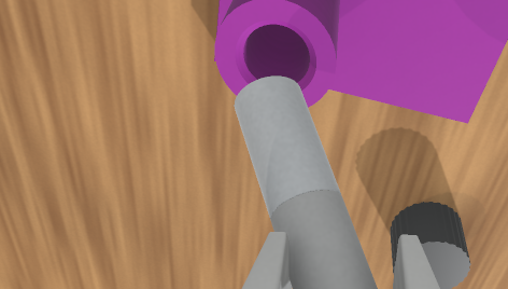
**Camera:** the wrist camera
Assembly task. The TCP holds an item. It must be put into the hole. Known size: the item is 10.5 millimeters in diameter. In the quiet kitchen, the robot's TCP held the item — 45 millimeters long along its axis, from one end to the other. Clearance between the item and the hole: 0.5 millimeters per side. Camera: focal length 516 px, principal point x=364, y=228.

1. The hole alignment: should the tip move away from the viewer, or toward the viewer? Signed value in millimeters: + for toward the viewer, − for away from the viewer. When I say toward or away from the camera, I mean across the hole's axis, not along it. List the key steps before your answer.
Tip at x=267, y=98, hole at x=276, y=60
Gap along the axis ≈ 14.0 mm
Pushed straight in, it lands at x=277, y=57
Its miss has a component of 3.0 px toward the viewer
Scale that way ≈ 5.35 px/mm
Offset = 3.0 / 5.35 = 0.6 mm
Answer: -0.6

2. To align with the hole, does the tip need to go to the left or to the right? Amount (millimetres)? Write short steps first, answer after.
Tip at x=267, y=98, hole at x=276, y=60
Gap along the axis ≈ 14.0 mm
Pushed straight in, it lands at x=277, y=57
Its miss has a component of 0.9 px to the right
Scale that way ≈ 5.94 px/mm
Offset = 0.9 / 5.94 = 0.2 mm
Answer: Left, 0.2 mm

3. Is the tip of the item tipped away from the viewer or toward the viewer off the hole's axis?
Toward

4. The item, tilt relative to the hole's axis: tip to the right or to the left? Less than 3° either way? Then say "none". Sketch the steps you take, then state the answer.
Tip at x=267, y=98
30 mm back along its center line: x=330, y=274
If it were straight, that would be at x=234, y=233
The difference has a component of 109.5 px to the right
At about 8.21 px/mm, that's 109.5 / 8.21 = 13.3 mm
Its back end leans asin(13.3 / 30) = 26° that way, so its tip points to the left
Answer: Left

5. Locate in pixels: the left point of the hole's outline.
x=242, y=49

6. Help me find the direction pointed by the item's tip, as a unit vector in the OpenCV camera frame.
[-0.34, -0.87, 0.35]
